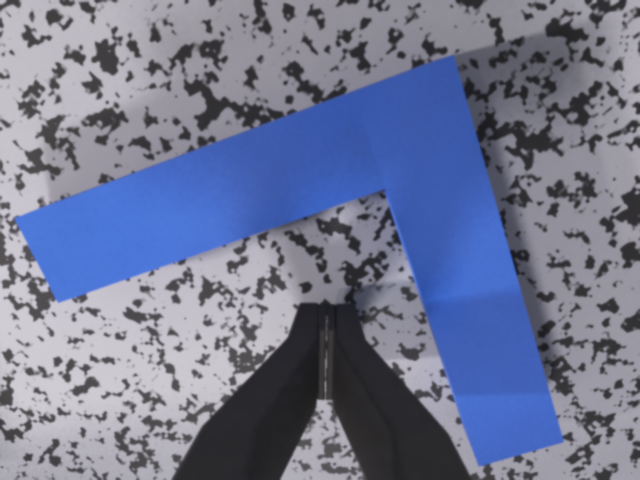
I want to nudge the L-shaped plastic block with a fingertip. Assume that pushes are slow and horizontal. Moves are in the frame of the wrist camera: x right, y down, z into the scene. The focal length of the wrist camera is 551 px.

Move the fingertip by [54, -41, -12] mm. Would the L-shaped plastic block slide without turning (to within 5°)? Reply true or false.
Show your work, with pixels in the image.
The push goes from [326, 337] to [533, 188].
In the image, it goes mostly right.
The center of mass is at [345, 237].
The push's line passes below the center of mass.
Pushing right, below the center of mass, turns it counterclockwise.
Answer: false
